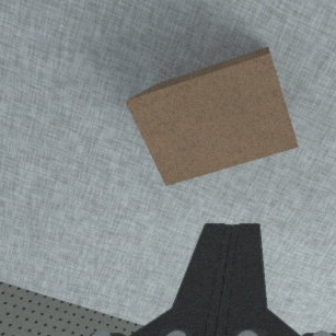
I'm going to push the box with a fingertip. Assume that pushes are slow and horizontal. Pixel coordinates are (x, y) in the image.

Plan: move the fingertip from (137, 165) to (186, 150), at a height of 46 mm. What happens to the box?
It slides, and turns counterclockwise by about 10° (seen from above).
